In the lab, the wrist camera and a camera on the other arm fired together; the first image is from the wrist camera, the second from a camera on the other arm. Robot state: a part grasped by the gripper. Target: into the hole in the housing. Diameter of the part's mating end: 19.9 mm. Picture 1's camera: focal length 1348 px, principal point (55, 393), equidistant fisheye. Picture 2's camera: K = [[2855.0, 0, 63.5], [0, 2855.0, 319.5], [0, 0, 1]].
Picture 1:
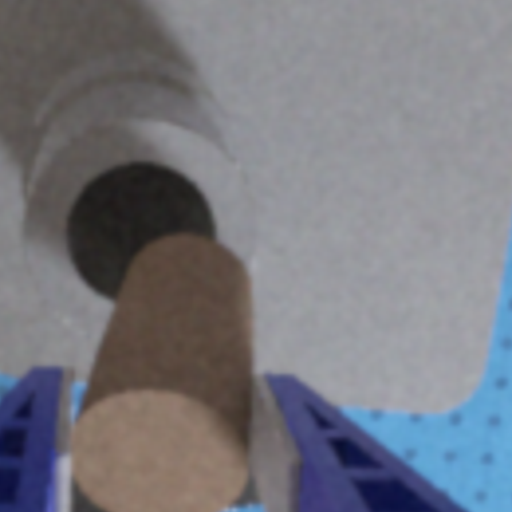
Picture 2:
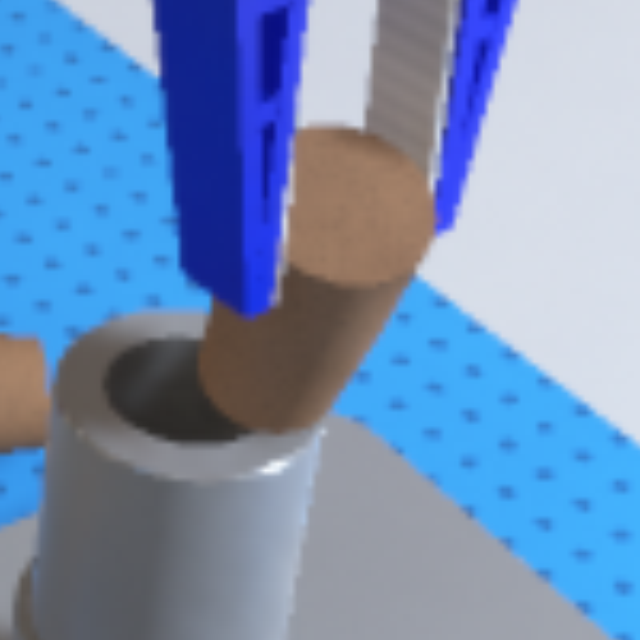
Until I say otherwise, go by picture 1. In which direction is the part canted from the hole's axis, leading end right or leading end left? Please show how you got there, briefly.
Leading end at (189, 288)
30 mm back along its center line: (163, 431)
If it were straight, that would be at (206, 360)
The difference has a component of 39.3 px left
At about 8.57 px/mm, that's 39.3 / 8.57 = 4.6 mm
Its back end leans asin(4.6 / 30) = 9° that way, so its leading end points right
So: Right

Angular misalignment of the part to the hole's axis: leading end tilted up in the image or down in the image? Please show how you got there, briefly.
Leading end at (189, 288)
30 mm back along its center line: (163, 431)
If it were straight, that would be at (206, 360)
The difference has a component of 77.2 px down in the image
At about 8.05 px/mm, that's 77.2 / 8.05 = 9.6 mm
Its back end leans asin(9.6 / 30) = 19° that way, so its leading end points up in the image
So: Up

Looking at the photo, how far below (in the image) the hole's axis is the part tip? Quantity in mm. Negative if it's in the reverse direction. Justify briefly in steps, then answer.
Leading end at (189, 288), hole at (141, 235)
Gap along the axis ≈ 4.2 mm
Pushed straight in, it lands at (187, 280)
Its miss has a component of 43.9 px down in the image
Scale that way ≈ 7.01 px/mm
Offset = 43.9 / 7.01 = 6.3 mm
So: 6.3
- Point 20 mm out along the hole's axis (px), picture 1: (146, 274)
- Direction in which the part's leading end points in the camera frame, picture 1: [0.18, -0.63, 0.76]
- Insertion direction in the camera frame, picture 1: [0.03, -0.35, 0.94]
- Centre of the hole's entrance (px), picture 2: (189, 390)
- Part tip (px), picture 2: (269, 370)
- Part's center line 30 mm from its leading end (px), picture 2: (330, 231)
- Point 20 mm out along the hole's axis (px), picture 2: (208, 255)
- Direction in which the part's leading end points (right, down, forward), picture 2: [-0.17, 0.53, 0.83]
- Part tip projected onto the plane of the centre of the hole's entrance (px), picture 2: (264, 398)
